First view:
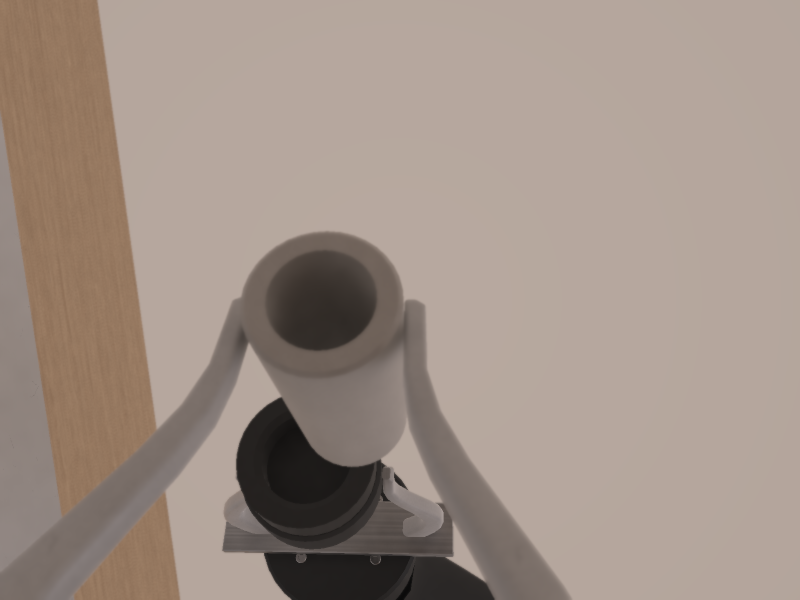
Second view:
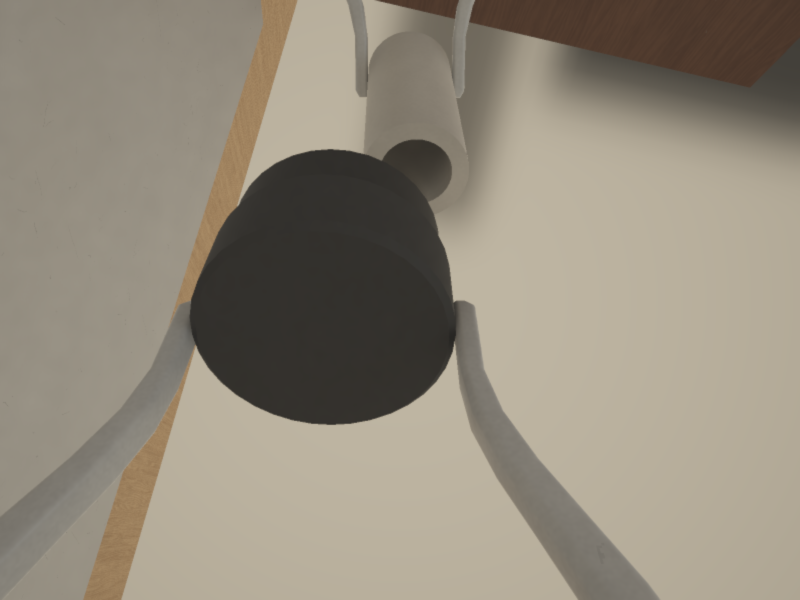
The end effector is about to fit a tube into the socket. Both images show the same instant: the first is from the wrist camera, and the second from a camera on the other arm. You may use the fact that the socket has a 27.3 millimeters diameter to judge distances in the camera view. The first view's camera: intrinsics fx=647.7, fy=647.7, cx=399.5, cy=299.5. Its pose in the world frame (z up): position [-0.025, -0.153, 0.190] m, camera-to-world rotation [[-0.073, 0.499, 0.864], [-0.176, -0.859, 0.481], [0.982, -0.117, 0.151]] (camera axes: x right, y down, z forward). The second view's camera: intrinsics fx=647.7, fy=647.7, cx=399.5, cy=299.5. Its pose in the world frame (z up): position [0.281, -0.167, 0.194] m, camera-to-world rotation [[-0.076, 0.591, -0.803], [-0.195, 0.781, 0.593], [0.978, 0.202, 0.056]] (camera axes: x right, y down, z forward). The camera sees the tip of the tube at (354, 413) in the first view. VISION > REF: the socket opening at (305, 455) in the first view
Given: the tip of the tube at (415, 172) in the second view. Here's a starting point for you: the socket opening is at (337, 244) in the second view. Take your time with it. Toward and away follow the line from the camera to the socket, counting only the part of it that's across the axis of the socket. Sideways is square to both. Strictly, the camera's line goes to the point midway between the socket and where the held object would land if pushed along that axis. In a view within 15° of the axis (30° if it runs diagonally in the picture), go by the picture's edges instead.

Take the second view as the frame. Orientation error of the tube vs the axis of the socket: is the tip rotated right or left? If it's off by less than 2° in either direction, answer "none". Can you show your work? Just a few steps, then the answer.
Tip at (415, 172)
50 mm back along its center line: (410, 92)
If it were straight, that would be at (412, 100)
The difference has a component of 2.8 px left
At about 3.23 px/mm, that's 2.8 / 3.23 = 0.9 mm
Its back end leans asin(0.9 / 50) = 1° that way, so its tip points right
Answer: none

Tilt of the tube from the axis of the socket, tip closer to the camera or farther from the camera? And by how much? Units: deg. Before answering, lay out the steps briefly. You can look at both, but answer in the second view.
Tip at (415, 172)
50 mm back along its center line: (410, 92)
If it were straight, that would be at (412, 100)
The difference has a component of 8.6 px closer to the camera
At about 3.19 px/mm, that's 8.6 / 3.19 = 2.7 mm
Its back end leans asin(2.7 / 50) = 3° that way, so its tip points farther from the camera
Answer: Farther, 3°

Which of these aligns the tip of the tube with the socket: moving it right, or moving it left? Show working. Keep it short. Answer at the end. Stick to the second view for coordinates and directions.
Tip at (415, 172), socket at (337, 244)
Gap along the axis ≈ 35.3 mm
Pushed straight in, it lands at (419, 249)
Its miss has a component of 82.2 px right
Scale that way ≈ 4.87 px/mm
Offset = 82.2 / 4.87 = 16.9 mm
Answer: Left

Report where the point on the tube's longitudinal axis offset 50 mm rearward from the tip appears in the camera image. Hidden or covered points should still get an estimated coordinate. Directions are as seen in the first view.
(332, 336)

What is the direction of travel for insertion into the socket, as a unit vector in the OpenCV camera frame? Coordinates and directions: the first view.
[0.00, 0.49, 0.87]

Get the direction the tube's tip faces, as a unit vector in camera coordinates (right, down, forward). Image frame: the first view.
[0.02, 0.44, 0.90]

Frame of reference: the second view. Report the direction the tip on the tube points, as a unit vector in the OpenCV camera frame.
[0.01, 0.65, -0.76]

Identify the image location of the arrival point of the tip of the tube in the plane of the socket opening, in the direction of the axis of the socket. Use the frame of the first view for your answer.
(362, 452)
